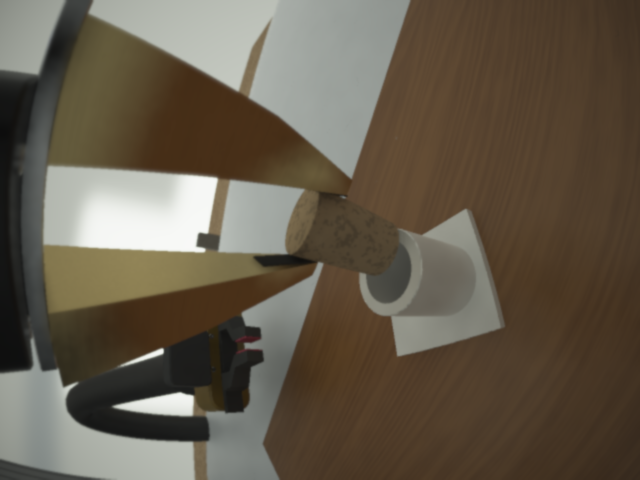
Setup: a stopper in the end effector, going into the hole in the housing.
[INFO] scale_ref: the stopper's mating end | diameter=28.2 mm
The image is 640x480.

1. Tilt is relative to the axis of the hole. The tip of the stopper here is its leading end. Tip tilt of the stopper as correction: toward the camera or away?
As correction, the tip should be tilted 8° away from the camera.

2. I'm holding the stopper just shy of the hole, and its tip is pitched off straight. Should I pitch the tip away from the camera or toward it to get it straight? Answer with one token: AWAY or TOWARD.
AWAY
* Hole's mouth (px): (387, 271)

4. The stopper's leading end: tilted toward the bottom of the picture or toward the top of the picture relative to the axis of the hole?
Down

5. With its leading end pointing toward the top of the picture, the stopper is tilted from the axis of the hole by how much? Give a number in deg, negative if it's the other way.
-7
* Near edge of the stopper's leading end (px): (397, 250)
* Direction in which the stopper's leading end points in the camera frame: [0.86, 0.31, 0.40]
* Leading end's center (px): (380, 248)
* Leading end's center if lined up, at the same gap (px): (383, 271)
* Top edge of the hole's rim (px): (393, 240)
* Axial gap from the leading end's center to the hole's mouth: 2.5 mm

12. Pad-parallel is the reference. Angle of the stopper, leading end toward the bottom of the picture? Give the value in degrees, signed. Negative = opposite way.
4
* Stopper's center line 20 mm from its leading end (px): (343, 234)
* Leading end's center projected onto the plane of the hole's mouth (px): (384, 249)

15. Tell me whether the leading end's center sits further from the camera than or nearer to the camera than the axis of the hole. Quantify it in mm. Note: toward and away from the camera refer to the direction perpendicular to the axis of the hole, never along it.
4.5 mm further
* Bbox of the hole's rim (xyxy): [366, 239, 411, 303]
